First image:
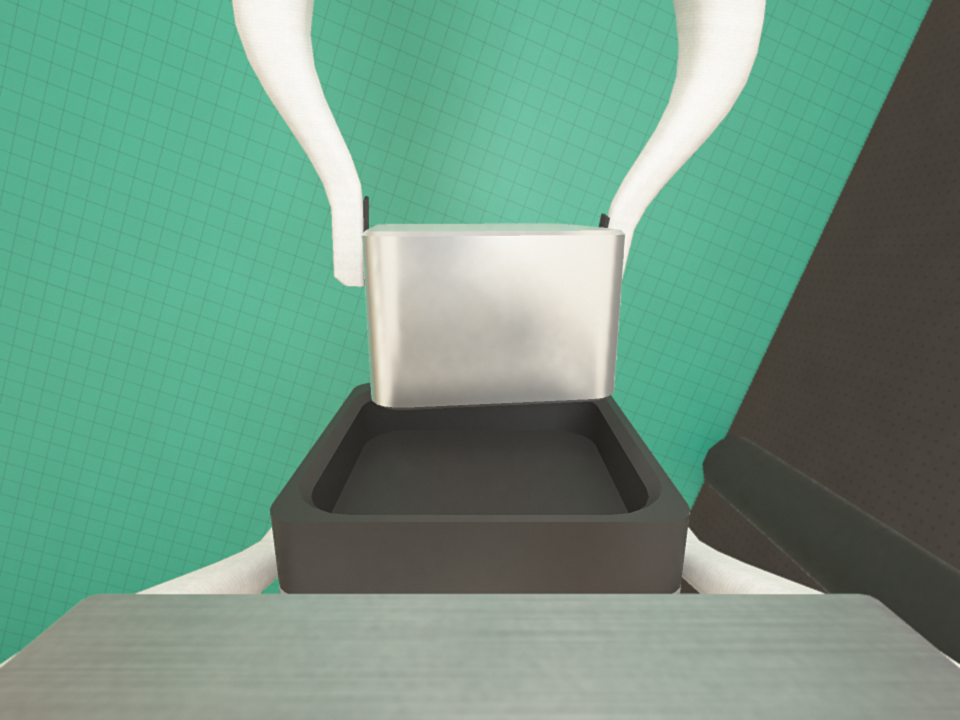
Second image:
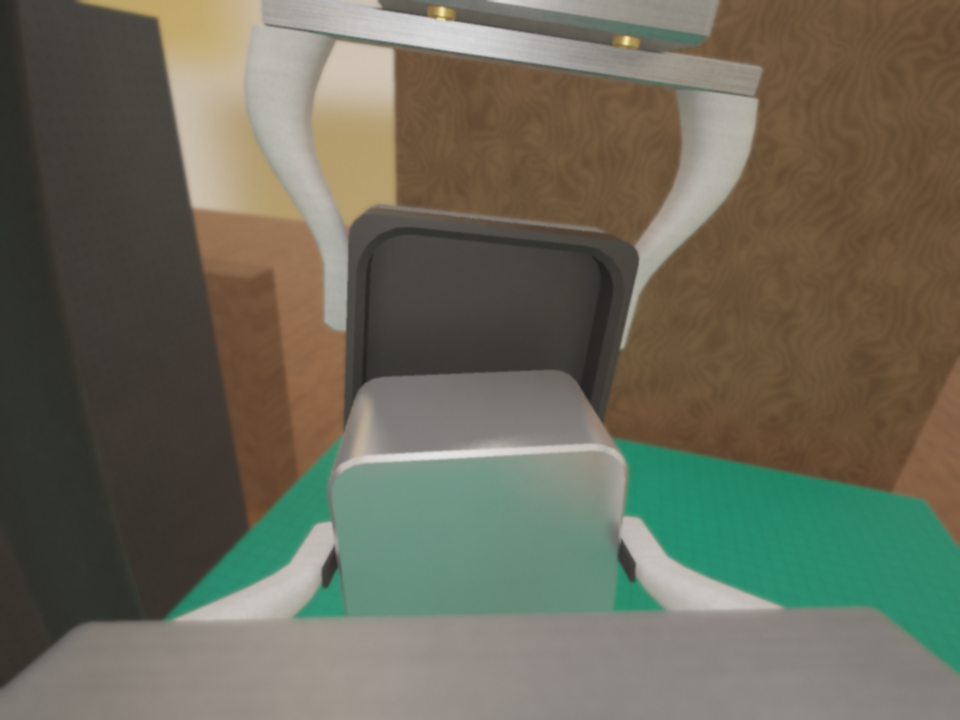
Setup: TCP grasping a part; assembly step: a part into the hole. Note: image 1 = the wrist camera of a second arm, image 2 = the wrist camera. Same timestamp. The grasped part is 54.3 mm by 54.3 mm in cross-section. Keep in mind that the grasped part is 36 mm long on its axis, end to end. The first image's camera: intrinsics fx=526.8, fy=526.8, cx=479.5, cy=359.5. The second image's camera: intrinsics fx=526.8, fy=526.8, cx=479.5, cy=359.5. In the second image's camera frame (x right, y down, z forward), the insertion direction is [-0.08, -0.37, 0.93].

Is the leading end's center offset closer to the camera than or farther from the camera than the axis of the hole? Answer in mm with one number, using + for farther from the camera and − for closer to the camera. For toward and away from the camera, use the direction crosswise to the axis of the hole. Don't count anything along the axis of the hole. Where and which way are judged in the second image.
25.4
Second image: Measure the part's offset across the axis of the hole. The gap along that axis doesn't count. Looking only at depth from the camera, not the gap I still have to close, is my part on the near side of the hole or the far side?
It's on the far side.
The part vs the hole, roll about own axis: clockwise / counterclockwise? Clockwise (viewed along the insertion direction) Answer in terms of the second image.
counterclockwise
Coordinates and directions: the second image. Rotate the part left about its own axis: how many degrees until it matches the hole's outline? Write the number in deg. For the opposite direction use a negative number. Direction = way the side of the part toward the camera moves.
-7
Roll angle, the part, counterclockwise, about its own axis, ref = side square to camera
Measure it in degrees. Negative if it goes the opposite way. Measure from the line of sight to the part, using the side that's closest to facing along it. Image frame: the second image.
-5
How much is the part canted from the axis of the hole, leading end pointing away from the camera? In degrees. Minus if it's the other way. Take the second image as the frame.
0
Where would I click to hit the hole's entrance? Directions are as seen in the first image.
(480, 432)
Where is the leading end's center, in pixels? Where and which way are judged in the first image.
(483, 369)
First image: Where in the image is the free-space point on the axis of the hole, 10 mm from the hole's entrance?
(480, 388)
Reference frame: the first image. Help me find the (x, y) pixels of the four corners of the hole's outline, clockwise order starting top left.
(369, 387), (590, 387), (666, 508), (293, 508)
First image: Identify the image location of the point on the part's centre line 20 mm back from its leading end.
(483, 292)
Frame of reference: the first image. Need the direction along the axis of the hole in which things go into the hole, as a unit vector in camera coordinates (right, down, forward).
[0.00, 0.96, 0.28]
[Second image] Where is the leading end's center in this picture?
(470, 469)
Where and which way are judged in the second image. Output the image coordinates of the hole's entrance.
(483, 365)
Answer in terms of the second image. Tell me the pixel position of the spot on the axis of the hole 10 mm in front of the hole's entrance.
(487, 382)
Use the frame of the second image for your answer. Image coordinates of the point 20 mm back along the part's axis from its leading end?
(476, 520)
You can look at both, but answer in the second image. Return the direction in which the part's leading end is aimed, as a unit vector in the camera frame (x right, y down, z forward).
[-0.08, -0.37, 0.93]
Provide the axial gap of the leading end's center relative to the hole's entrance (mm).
5.9
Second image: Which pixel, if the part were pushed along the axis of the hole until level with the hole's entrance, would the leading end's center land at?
(468, 457)
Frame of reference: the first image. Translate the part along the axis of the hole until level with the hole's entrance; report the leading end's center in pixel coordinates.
(483, 391)
